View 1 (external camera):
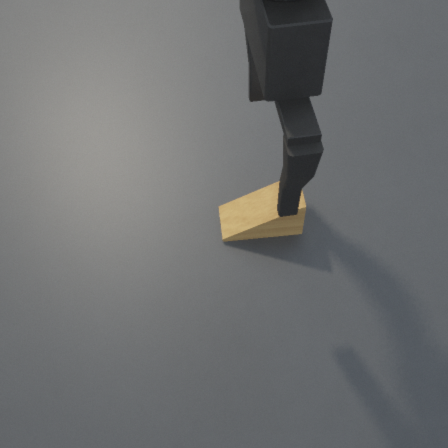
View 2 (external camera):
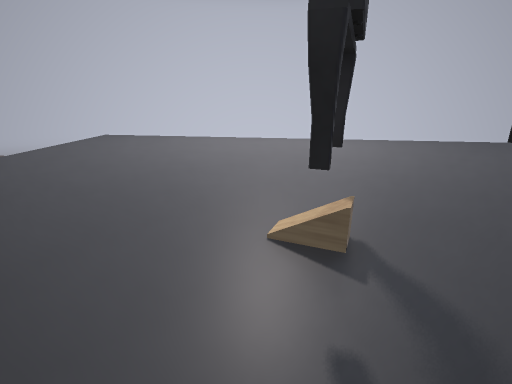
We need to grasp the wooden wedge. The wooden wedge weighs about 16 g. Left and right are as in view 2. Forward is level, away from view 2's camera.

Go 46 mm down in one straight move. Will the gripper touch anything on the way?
No
